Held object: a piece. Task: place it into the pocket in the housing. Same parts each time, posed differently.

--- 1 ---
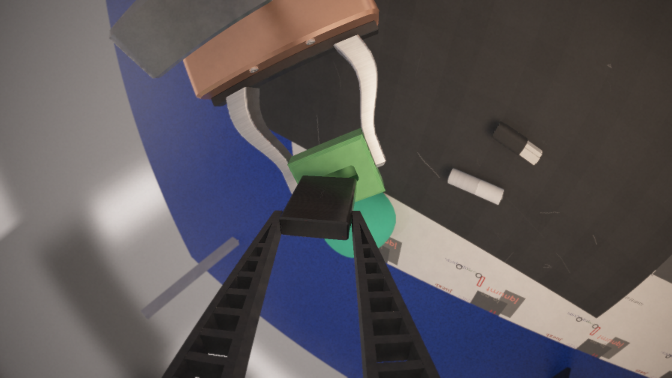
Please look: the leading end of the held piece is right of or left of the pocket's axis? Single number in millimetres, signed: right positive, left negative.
-1

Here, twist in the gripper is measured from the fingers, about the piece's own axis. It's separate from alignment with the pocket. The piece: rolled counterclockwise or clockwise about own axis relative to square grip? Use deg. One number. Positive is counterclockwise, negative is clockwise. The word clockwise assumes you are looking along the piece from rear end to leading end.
0
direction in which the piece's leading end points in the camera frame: [0.14, -0.46, 0.88]

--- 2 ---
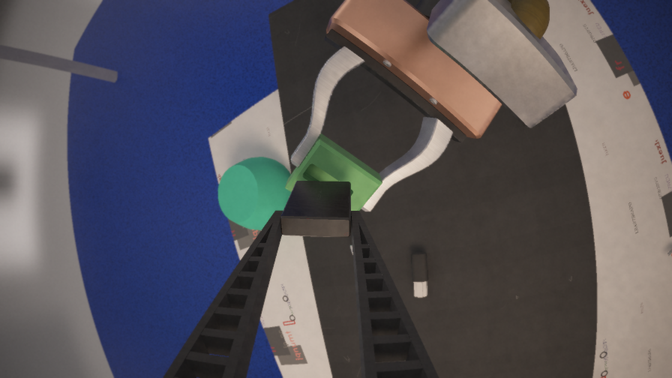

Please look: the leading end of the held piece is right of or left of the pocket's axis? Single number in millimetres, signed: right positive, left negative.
-3

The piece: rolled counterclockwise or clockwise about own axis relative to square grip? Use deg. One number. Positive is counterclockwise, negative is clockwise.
0
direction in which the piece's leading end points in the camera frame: [0.04, -0.38, 0.92]

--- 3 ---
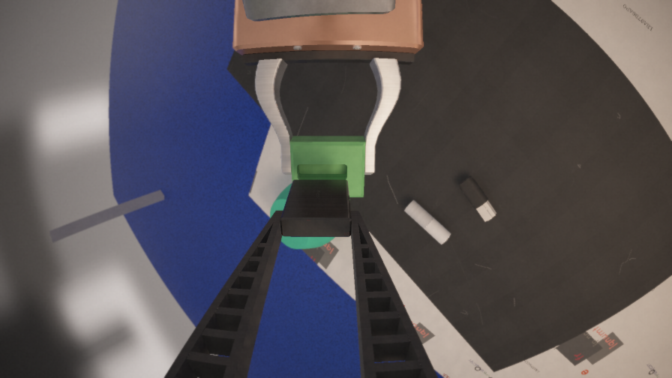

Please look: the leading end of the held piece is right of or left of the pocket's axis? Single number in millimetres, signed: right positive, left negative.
0

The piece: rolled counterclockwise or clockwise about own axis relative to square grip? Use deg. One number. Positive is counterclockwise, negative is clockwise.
0
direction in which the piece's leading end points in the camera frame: [0.00, -0.41, 0.91]

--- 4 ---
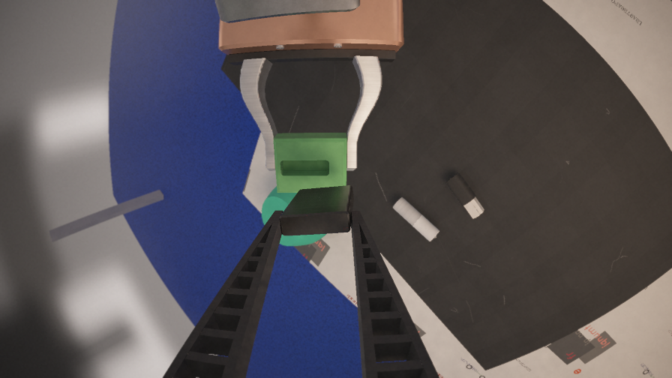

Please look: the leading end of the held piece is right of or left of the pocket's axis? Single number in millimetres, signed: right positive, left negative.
15

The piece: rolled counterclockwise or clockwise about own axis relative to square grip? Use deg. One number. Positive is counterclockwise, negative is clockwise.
6
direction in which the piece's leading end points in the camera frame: [0.09, -0.27, 0.96]

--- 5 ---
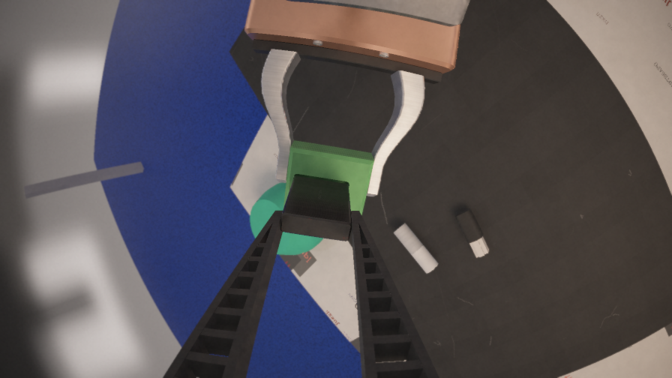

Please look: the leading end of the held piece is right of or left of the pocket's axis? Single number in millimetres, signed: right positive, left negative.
0

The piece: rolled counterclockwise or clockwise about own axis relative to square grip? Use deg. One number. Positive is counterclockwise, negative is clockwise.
-10
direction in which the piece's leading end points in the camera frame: [0.00, -0.41, 0.91]

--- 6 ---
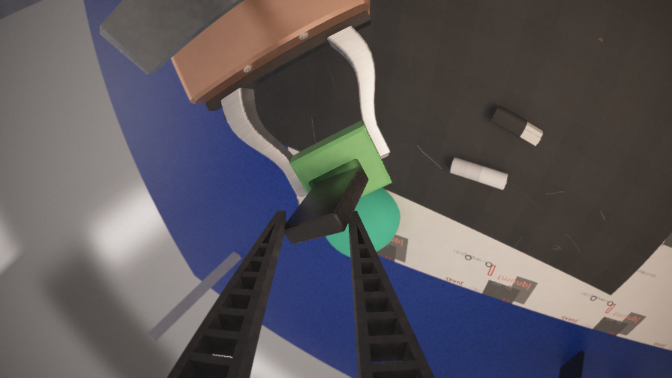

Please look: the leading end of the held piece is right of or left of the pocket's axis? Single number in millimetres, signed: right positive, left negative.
3

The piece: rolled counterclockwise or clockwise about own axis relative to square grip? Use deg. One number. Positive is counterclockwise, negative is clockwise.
31
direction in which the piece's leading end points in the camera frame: [0.32, -0.51, 0.80]

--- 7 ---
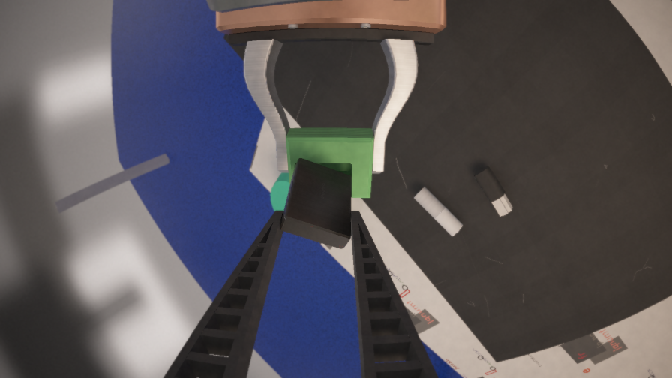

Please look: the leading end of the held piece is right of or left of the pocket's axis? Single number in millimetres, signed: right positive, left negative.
0

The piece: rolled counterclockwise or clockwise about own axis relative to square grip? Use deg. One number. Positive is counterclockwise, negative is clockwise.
-23
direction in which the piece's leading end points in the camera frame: [0.05, -0.65, 0.76]

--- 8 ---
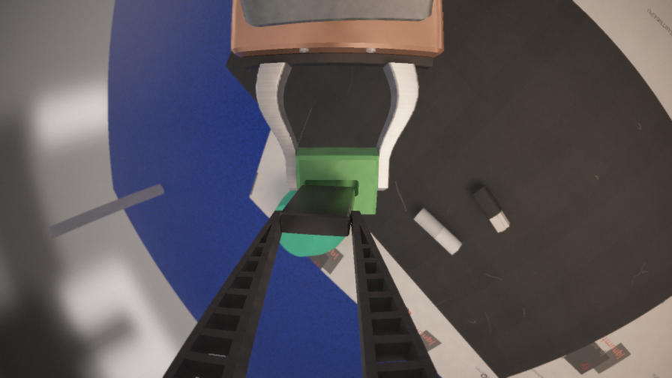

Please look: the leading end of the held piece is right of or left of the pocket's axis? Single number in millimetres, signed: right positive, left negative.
-2

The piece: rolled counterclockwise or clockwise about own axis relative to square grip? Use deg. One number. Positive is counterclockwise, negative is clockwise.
0
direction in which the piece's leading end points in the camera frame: [0.11, -0.29, 0.95]
